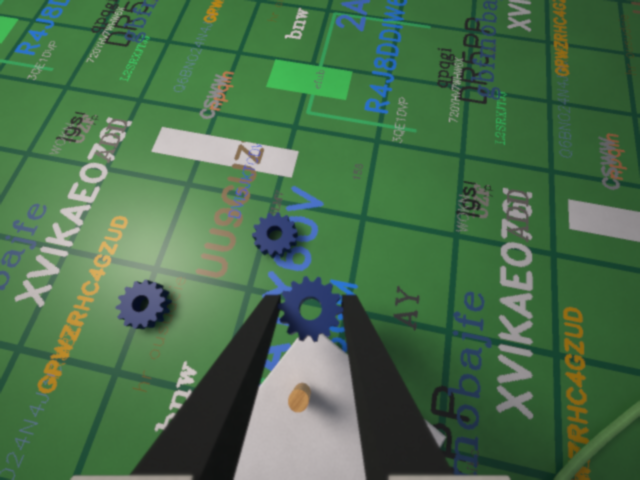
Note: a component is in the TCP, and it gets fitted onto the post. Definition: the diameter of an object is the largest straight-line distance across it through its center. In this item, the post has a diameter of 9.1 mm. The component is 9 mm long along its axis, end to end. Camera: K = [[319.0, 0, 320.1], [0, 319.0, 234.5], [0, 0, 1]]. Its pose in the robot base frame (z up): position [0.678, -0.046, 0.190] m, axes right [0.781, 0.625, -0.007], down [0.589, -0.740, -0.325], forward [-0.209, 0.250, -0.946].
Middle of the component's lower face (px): [311, 310]
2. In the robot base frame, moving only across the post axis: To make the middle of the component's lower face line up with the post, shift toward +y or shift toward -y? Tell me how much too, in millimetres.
-y, 33.0 mm
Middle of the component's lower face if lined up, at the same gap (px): [296, 405]
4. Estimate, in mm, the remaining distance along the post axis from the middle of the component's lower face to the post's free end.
Hard to tell from nearly end-on: roughly 3 to 19 mm. A look from the side would help.
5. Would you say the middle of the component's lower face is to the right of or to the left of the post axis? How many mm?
Right, 5.6 mm
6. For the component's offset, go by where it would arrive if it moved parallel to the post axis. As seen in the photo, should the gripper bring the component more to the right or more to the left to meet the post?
It should bring it more to the left.
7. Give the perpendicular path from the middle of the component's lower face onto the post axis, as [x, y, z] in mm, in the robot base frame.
[19.2, -33.0, 0.0]
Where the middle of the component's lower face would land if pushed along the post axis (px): [311, 312]
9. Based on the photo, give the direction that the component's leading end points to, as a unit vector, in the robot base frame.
[0.01, 0.01, -1.00]
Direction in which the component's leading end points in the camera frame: [0.02, 0.33, 0.95]
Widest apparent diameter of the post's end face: 23 px
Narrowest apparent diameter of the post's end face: 21 px
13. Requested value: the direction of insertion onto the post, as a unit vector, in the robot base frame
[0.00, 0.00, -1.00]
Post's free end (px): [298, 400]
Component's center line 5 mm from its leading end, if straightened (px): [310, 308]
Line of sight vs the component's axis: 6.3°
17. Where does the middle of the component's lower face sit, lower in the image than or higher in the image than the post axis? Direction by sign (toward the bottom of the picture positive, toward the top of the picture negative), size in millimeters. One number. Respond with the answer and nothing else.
-37.7
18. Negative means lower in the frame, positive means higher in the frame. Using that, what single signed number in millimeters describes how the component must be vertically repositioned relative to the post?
-37.7 mm
